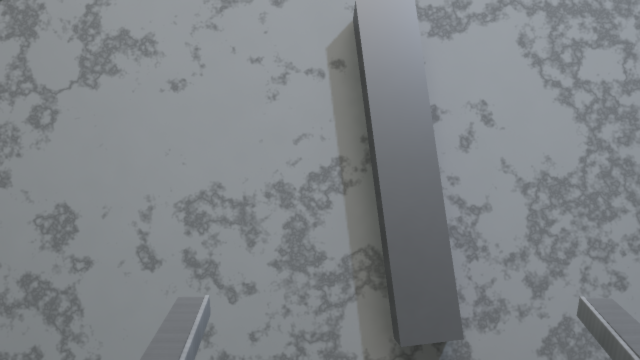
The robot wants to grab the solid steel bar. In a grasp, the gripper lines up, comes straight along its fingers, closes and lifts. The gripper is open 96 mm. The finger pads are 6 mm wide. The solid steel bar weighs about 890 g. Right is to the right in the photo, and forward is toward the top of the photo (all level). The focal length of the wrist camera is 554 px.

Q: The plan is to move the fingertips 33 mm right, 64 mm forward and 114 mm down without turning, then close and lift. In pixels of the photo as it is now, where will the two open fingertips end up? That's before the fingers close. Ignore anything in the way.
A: (329, 144) and (529, 145)

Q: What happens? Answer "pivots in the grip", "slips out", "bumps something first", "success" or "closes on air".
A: success
